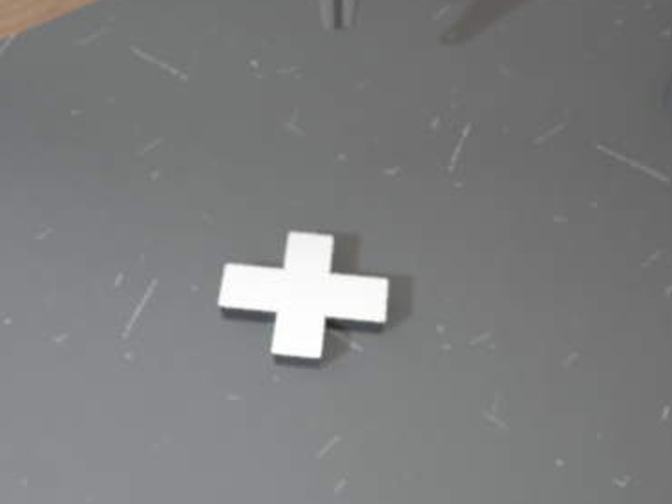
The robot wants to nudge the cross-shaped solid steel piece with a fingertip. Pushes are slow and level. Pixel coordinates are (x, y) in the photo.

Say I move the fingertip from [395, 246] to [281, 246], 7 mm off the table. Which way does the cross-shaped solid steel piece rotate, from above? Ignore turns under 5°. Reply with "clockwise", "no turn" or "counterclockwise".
counterclockwise

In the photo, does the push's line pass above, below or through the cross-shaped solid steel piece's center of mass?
Above it

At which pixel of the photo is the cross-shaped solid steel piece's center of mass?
[304, 299]

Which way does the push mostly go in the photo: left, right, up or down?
left
